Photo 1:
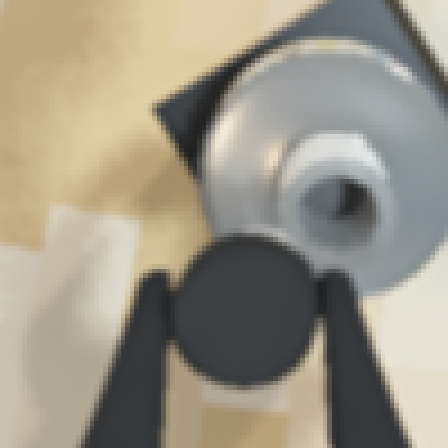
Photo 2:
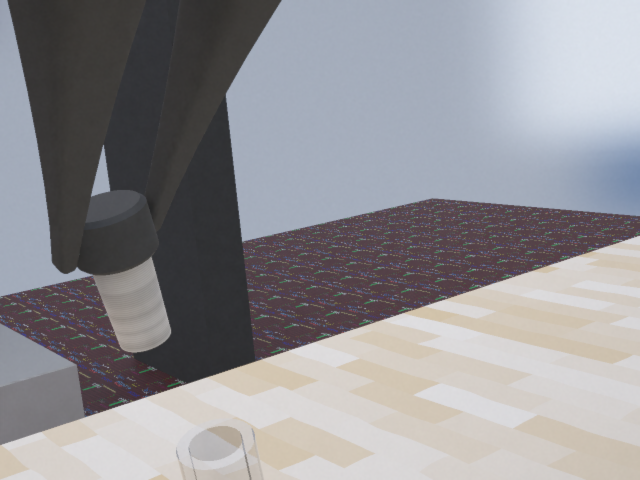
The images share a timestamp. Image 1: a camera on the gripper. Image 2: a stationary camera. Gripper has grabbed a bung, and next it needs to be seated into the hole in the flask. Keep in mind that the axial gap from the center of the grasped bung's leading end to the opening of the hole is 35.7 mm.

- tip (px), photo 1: (260, 266)
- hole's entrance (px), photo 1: (337, 214)
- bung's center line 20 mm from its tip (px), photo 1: (249, 300)
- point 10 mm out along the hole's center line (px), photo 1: (339, 227)
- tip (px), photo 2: (145, 337)
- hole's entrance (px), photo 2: (215, 443)
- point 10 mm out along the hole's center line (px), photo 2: (207, 408)
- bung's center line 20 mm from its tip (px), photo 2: (118, 253)
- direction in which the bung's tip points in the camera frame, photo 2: [0.18, 0.88, 0.44]
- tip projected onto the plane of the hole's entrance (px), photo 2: (180, 471)
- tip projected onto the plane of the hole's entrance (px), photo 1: (266, 217)

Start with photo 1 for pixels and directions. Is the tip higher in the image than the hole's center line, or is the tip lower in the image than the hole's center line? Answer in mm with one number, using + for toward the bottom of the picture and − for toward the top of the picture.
0

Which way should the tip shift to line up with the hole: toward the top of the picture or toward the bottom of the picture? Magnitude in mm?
0 mm

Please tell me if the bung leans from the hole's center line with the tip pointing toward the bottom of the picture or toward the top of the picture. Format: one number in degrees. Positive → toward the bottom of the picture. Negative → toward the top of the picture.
+1

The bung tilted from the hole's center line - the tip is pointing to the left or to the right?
right

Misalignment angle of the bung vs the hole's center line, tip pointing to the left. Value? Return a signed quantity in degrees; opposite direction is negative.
-3

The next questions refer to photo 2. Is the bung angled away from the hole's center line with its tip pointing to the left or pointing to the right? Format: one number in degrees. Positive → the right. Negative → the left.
+3

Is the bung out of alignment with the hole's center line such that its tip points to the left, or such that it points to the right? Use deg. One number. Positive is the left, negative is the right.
-3
